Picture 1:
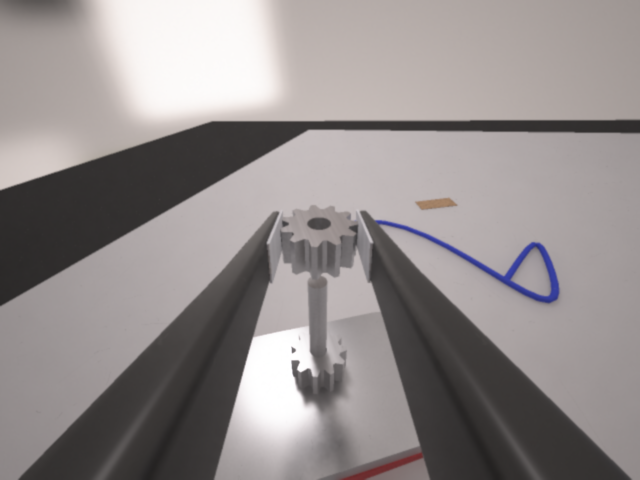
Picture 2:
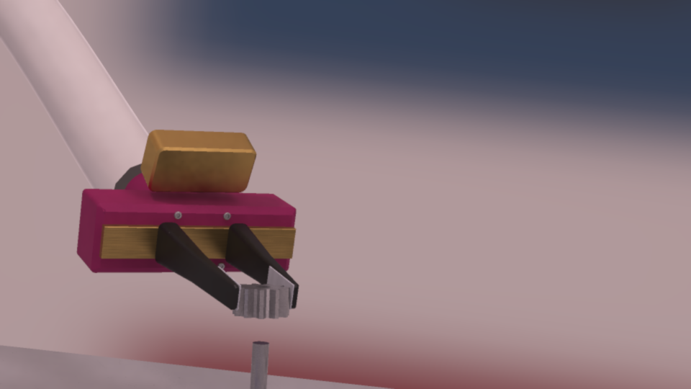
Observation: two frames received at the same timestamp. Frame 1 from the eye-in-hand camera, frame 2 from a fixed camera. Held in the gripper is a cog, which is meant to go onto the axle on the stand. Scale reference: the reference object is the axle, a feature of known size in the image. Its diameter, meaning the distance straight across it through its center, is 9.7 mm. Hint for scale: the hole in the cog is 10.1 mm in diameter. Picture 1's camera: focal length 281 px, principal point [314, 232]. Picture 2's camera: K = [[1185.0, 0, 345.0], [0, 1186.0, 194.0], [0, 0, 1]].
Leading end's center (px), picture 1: [319, 254]
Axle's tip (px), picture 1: [317, 281]
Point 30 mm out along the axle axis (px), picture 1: [316, 227]
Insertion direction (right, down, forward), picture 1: [0.01, 0.85, 0.52]
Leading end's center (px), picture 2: [260, 315]
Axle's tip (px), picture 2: [260, 342]
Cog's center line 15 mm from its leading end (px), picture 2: [261, 289]
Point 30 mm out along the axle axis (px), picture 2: [263, 291]
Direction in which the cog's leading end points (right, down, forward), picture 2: [-0.04, 1.00, 0.03]
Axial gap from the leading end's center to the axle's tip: 16.3 mm
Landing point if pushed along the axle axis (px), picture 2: [259, 342]
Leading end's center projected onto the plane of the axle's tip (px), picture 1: [319, 282]
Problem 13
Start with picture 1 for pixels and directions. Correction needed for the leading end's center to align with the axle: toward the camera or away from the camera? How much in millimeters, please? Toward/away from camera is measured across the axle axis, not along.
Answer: Away, 0.3 mm
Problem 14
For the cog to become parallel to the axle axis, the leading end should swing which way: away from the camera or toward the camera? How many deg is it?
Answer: Toward, 2°
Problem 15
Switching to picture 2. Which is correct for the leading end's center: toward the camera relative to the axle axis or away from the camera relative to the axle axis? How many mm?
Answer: Toward, 0.1 mm
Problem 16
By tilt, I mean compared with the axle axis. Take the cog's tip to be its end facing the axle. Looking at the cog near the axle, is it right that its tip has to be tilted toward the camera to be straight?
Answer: No
